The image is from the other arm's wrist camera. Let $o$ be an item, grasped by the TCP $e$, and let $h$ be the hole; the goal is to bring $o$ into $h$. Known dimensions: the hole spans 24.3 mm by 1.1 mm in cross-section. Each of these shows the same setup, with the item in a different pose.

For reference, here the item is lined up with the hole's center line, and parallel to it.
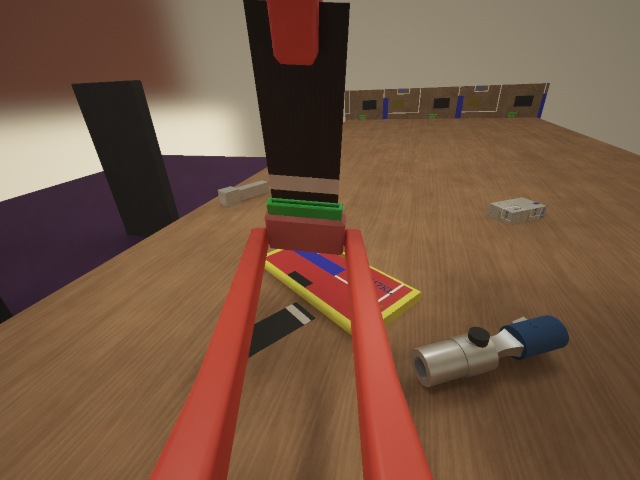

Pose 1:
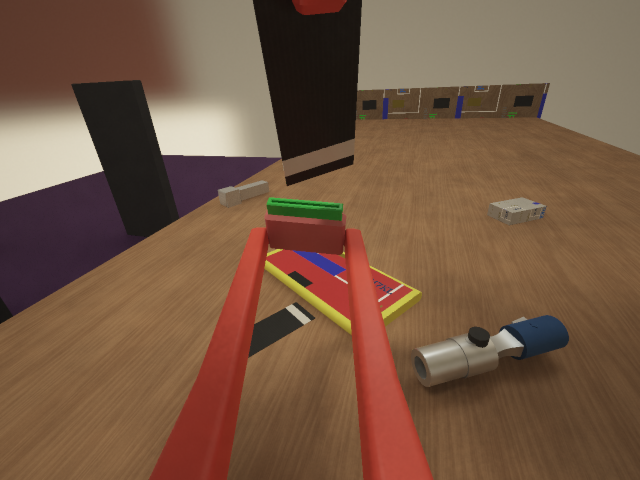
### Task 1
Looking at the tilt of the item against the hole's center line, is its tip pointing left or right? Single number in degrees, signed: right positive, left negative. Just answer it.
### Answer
3.0
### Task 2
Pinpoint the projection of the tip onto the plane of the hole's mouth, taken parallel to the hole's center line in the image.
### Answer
(320, 204)

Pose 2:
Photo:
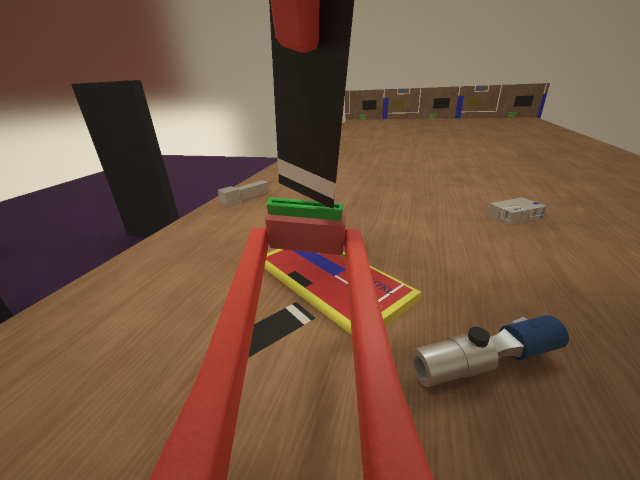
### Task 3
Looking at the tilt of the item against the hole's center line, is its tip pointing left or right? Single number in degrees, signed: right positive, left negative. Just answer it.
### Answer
-2.8
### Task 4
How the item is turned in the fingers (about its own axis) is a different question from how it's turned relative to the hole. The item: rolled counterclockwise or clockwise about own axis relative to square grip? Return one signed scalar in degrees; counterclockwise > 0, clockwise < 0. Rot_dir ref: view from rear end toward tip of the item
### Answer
8.4
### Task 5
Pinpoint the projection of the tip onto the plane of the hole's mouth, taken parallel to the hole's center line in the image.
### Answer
(305, 203)

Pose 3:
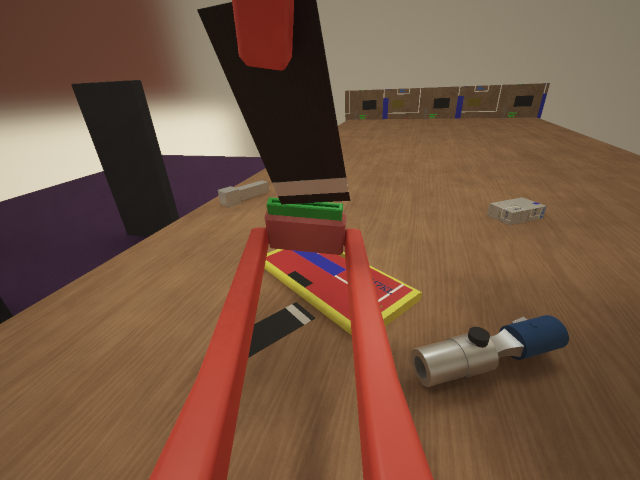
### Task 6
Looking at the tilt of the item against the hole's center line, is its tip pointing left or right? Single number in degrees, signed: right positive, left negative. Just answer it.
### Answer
11.6
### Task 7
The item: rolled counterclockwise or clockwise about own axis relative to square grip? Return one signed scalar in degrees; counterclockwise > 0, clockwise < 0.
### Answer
-1.3
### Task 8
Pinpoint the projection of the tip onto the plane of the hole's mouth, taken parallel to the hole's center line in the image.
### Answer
(315, 213)

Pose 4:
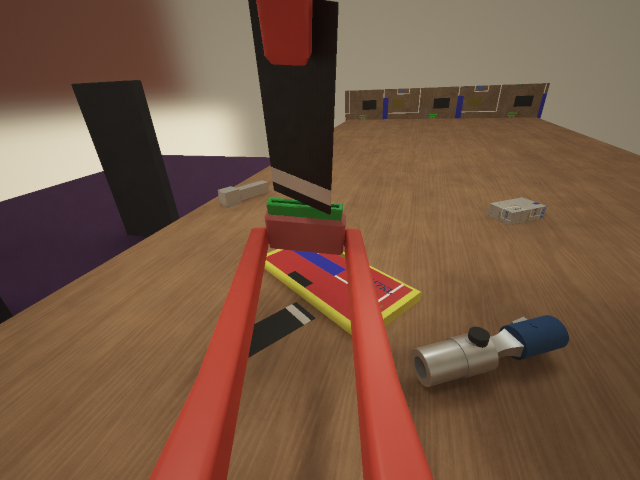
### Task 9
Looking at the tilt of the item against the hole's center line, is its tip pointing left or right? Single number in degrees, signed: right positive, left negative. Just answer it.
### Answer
0.0
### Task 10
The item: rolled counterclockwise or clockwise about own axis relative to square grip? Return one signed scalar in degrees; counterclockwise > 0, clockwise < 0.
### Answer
-25.8
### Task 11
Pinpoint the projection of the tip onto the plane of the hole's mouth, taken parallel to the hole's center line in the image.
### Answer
(301, 208)

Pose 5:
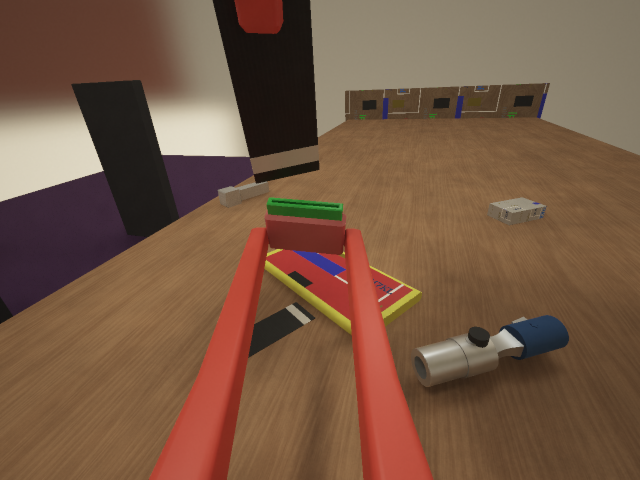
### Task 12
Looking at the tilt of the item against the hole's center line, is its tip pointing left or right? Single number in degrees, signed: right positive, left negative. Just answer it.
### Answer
2.6
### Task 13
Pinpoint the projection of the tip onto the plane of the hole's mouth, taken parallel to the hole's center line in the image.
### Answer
(289, 189)

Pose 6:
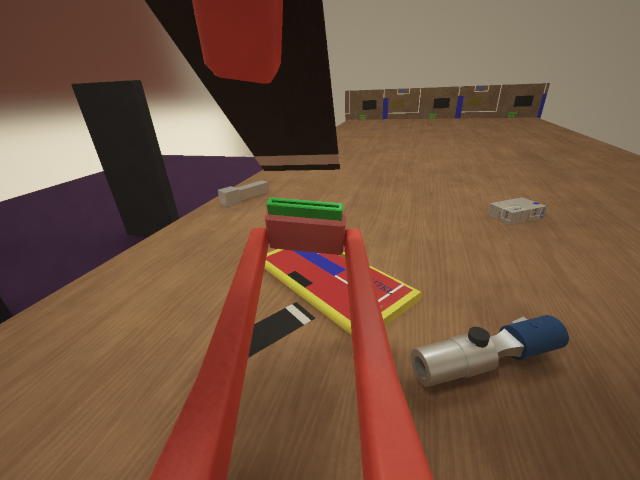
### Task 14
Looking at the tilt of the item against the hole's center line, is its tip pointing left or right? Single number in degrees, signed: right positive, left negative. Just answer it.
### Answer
8.3
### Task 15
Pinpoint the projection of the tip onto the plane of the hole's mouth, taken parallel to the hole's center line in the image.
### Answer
(303, 210)

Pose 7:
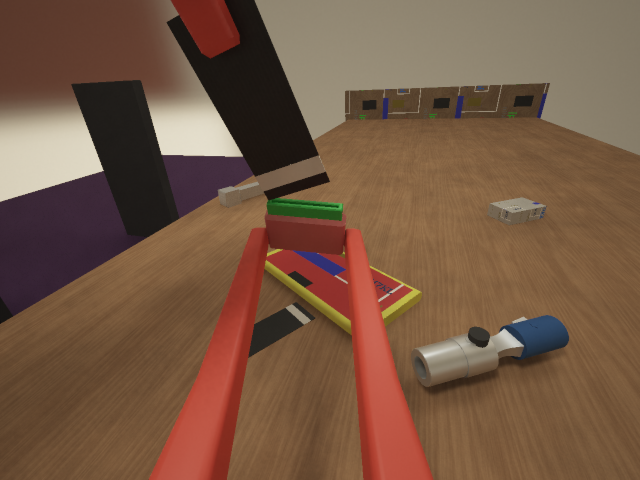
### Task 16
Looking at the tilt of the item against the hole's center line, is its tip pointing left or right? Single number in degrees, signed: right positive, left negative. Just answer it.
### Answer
21.1
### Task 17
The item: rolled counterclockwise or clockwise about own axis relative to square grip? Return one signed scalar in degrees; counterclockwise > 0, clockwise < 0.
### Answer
0.0
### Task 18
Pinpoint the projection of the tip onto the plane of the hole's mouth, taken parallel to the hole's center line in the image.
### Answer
(298, 201)
